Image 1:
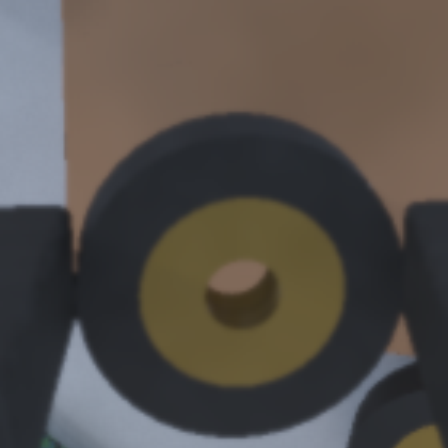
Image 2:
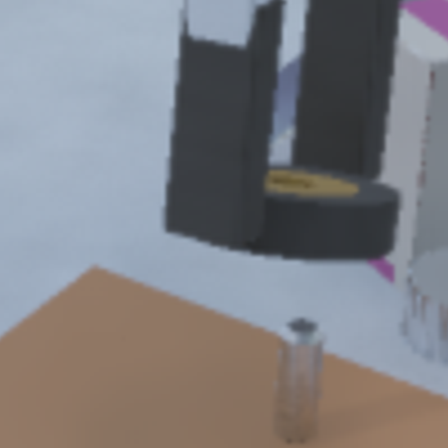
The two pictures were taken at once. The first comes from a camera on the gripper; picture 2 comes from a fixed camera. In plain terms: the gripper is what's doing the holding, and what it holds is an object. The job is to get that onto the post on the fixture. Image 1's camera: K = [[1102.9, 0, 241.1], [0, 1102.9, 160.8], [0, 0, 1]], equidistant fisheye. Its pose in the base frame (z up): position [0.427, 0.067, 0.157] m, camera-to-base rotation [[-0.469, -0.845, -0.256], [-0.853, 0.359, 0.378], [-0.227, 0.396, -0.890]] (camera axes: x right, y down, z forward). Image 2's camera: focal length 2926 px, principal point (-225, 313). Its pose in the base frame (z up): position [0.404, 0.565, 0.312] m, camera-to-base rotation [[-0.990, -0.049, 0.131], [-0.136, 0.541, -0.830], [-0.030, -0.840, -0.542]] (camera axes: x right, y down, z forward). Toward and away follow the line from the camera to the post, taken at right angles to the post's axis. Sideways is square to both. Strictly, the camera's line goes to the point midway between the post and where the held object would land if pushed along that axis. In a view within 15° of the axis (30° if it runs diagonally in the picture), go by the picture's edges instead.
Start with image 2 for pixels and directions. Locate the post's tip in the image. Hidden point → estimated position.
(302, 326)
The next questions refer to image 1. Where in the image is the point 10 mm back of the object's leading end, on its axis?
(243, 294)
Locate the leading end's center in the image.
(233, 261)
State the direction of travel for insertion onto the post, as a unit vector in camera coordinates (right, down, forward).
[0.23, -0.40, 0.89]
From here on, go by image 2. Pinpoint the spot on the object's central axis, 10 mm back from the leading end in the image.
(291, 183)
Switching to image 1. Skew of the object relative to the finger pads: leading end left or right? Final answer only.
Left
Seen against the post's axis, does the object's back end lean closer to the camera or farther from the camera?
Closer
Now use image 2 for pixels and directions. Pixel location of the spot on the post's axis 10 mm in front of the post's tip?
(306, 278)
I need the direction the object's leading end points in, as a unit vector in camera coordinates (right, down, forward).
[-0.08, 0.97, 0.22]
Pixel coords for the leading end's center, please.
(284, 239)
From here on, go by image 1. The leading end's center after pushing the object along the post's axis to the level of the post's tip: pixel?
(261, 202)
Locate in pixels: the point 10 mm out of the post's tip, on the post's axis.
(246, 269)
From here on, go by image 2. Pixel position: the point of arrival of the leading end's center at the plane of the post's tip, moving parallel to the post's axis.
(278, 319)
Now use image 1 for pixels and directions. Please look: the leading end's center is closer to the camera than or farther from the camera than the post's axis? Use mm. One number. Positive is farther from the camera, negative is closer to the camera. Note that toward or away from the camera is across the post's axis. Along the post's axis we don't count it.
-4.3
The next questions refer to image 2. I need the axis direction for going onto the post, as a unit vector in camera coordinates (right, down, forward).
[0.03, 0.84, 0.54]
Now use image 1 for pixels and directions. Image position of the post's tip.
(263, 233)
